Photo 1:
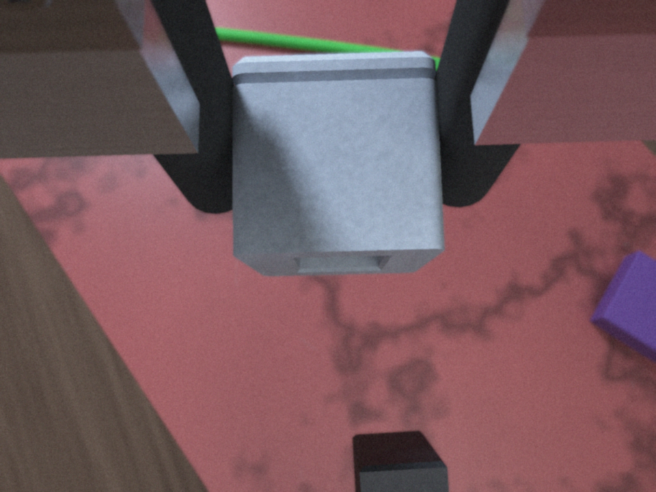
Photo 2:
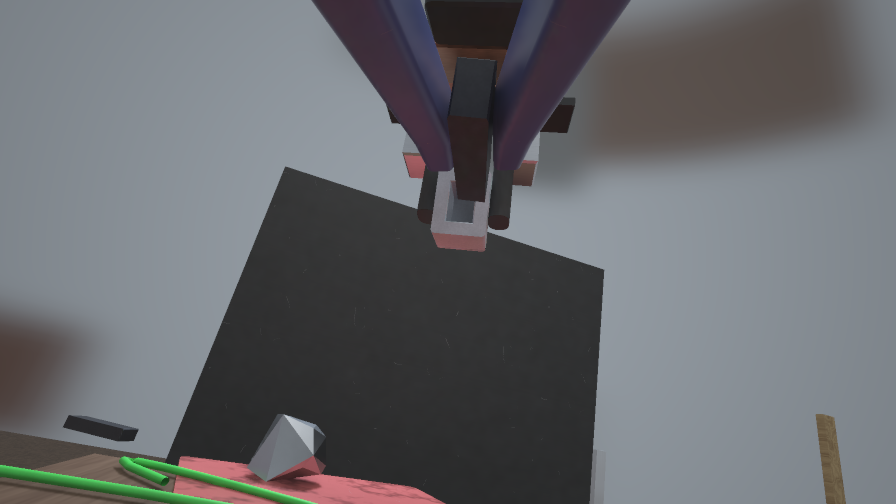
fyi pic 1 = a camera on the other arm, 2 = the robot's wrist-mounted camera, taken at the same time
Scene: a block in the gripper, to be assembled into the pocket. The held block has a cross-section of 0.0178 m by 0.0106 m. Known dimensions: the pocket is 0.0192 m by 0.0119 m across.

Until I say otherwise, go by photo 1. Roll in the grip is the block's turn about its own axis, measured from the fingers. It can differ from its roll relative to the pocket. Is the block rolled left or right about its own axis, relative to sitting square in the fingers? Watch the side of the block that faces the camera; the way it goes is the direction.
Right

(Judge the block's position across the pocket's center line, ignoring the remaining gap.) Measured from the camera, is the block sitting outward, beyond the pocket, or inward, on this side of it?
Outward

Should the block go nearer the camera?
Yes

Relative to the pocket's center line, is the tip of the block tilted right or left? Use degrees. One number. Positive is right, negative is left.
-2

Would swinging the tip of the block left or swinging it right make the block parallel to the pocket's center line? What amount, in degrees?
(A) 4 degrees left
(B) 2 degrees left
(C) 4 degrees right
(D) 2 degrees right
D

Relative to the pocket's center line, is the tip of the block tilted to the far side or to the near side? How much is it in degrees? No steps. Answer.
3 degrees to the near side

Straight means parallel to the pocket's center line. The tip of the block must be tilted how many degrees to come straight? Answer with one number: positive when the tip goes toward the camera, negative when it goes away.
-3°

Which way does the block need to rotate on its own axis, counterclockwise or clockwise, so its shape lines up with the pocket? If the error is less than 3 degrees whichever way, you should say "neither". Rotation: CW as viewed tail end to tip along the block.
neither
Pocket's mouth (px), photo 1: (338,265)
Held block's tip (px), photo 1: (394,446)
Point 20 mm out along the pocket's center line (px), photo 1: (342,413)
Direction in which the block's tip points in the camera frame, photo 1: [-0.06, -1.00, 0.07]
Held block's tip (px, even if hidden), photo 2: (474,180)
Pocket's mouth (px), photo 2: (461,201)
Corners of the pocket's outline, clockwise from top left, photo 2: (450,181), (476,183), (472,222), (445,220)
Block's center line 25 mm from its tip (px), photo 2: (473,150)
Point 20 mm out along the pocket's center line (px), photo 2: (458,182)
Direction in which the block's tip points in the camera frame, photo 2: [0.07, 0.21, 0.97]
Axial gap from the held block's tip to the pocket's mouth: 25 mm
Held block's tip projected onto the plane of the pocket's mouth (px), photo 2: (476,204)
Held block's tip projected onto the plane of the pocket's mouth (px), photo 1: (387,264)

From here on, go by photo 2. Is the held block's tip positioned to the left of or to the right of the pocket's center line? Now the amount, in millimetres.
6 mm right

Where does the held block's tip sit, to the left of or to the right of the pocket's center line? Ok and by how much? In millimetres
6 mm right
